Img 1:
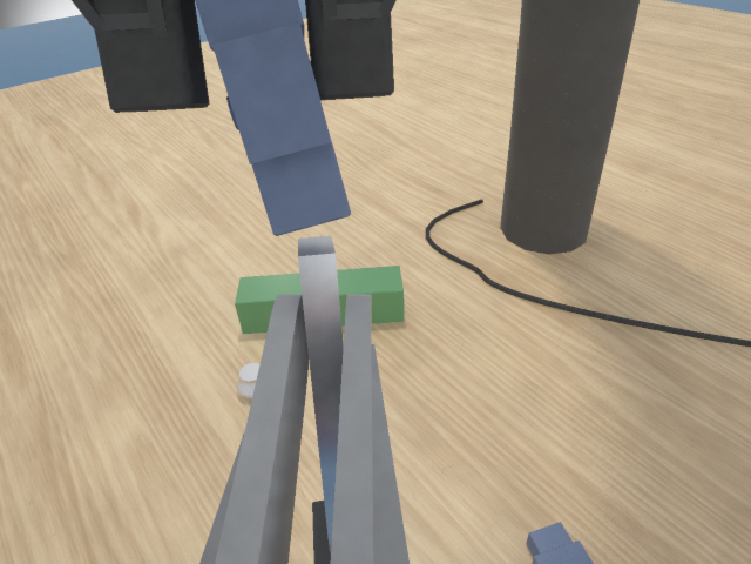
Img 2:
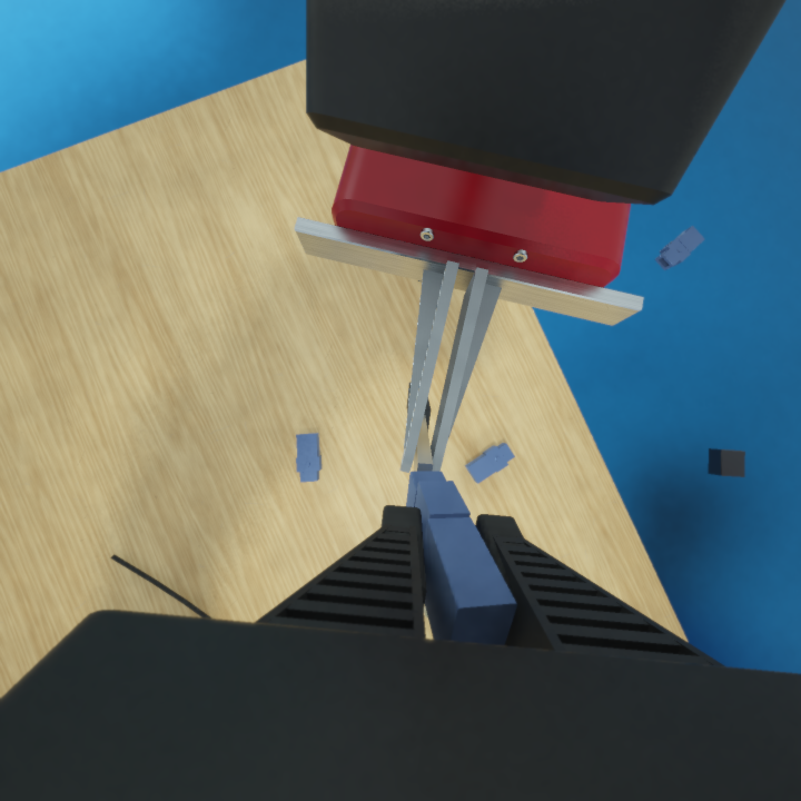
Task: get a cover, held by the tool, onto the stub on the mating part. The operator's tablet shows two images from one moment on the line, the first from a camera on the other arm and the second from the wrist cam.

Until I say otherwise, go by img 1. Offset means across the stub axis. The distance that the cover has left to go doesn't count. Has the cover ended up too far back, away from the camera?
Yes
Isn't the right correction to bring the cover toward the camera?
Yes
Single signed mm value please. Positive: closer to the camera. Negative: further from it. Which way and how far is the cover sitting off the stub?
-3.3
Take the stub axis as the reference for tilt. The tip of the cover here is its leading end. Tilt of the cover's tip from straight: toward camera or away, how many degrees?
Toward, 2.2°
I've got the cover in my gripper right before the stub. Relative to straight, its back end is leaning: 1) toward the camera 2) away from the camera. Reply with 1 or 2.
2
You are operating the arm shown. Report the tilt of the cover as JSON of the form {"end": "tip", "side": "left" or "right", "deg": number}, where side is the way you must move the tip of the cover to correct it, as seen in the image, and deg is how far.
{"end": "tip", "side": "left", "deg": 10.6}
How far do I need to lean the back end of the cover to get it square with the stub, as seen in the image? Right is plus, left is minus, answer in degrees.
10.6°
